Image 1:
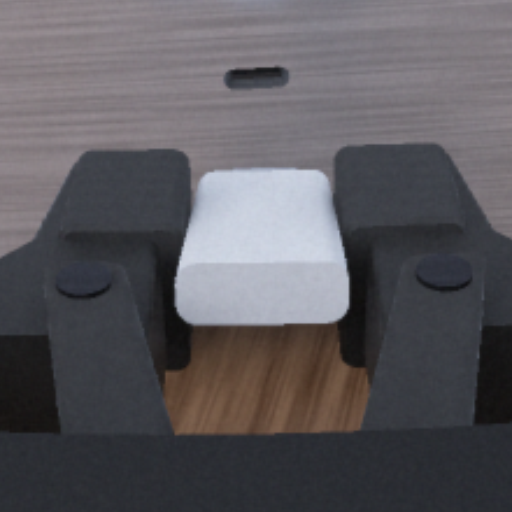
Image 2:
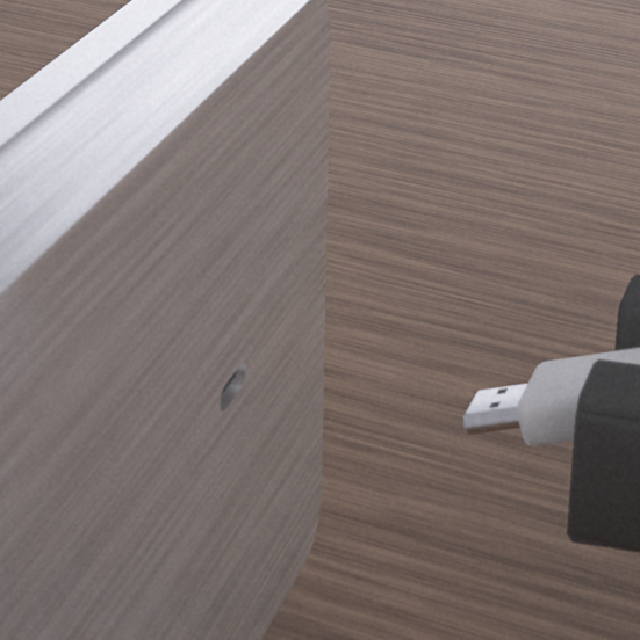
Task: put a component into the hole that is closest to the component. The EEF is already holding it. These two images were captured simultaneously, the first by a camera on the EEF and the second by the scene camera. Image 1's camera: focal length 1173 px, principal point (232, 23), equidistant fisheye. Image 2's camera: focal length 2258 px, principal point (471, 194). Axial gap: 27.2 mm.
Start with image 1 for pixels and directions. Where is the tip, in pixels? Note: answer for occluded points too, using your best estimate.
(264, 178)

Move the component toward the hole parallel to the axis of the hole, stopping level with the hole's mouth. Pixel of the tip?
(261, 74)

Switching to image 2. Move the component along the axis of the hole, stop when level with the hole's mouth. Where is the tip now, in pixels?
(235, 379)

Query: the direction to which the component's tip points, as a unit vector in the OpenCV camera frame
[-0.94, 0.16, 0.29]

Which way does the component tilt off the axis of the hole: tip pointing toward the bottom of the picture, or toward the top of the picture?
Down

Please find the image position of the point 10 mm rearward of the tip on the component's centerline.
(559, 400)

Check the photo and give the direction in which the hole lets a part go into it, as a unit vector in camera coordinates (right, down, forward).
[-0.97, -0.12, 0.19]

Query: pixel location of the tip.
(472, 412)

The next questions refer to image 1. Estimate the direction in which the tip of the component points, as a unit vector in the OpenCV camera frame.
[0.03, -0.10, 0.99]

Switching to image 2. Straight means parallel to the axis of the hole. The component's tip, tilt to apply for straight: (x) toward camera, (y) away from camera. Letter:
x

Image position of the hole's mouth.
(233, 386)

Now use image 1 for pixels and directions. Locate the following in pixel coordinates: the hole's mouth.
(256, 78)

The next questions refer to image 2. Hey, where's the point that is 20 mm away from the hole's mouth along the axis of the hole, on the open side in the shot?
(406, 411)

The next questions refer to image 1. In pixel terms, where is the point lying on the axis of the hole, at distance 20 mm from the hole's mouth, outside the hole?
(257, 151)

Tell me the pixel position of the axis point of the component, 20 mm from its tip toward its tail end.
(263, 226)
